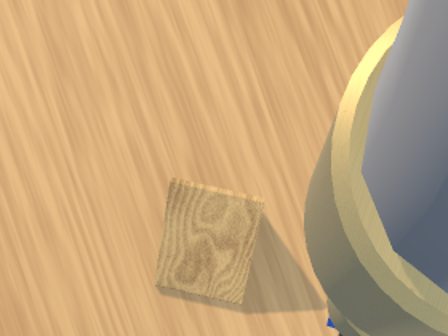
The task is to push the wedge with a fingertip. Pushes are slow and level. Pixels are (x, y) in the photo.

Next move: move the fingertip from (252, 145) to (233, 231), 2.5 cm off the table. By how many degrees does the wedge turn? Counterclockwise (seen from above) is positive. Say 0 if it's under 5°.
-32
